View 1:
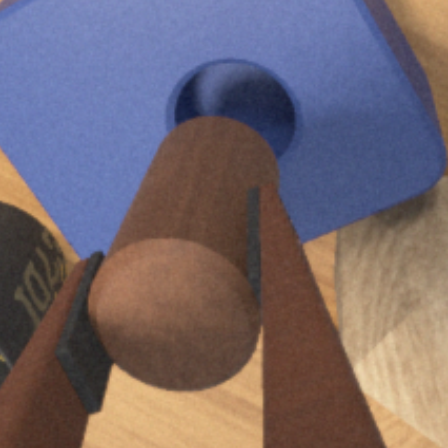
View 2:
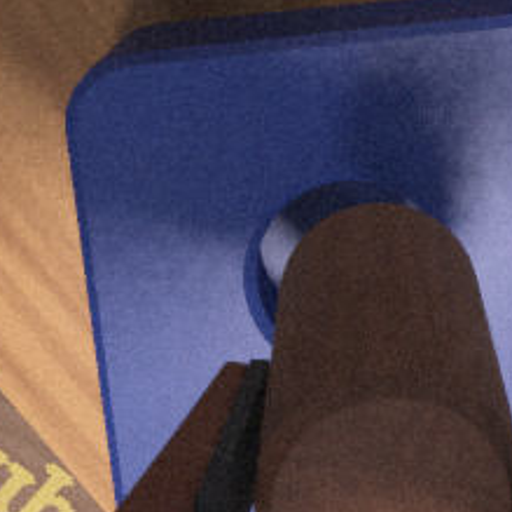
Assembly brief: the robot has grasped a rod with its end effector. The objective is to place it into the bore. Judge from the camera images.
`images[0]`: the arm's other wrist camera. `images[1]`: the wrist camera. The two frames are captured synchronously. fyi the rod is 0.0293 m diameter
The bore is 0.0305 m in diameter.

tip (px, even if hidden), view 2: x=378, y=292
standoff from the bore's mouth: 17.2 mm
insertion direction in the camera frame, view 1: [0.15, -0.35, 0.92]

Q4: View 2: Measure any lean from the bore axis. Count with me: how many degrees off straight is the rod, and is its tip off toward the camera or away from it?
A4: 4.1 degrees, toward the camera.

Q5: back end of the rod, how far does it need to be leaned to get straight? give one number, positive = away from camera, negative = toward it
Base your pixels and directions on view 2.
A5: -4.1°
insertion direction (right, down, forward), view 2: [-0.09, -0.15, 0.98]
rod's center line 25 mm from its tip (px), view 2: x=383, y=369
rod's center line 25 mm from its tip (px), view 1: x=200, y=226
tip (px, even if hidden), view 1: x=216, y=172
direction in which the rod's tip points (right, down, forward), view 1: [0.15, -0.27, 0.95]
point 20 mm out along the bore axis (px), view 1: x=223, y=163
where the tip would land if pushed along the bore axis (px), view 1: x=225, y=137
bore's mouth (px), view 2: x=350, y=275

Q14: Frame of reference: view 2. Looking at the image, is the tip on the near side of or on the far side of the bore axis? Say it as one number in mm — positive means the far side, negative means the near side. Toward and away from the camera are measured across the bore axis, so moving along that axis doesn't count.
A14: -2.2

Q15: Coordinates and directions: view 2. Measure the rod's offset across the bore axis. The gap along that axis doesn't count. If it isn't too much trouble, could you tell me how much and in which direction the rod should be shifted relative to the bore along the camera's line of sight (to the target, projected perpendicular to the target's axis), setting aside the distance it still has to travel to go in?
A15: 2.2 mm away from the camera
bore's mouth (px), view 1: x=233, y=123
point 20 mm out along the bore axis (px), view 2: x=356, y=317
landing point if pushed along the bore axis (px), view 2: x=372, y=258

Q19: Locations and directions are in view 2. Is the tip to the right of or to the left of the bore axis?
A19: right

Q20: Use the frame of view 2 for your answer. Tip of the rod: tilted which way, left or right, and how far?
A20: 2.7° to the right

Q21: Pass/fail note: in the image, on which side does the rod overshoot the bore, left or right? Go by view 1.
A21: Left

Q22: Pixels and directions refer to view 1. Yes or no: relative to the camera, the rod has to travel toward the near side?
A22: Yes

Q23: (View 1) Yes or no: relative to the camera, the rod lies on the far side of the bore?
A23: Yes

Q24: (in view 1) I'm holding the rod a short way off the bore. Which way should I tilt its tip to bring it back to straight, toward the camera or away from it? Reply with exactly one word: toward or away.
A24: toward
